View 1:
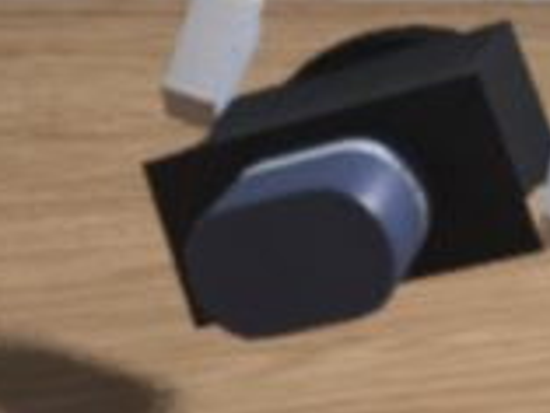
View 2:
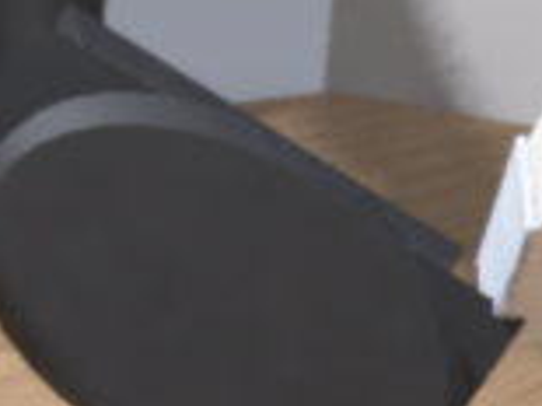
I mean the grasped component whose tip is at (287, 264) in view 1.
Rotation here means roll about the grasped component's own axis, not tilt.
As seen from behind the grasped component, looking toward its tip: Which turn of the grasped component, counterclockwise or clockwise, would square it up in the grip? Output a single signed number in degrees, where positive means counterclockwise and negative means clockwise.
32

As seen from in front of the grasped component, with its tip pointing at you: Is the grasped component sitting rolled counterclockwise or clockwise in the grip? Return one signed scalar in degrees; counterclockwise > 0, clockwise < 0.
32
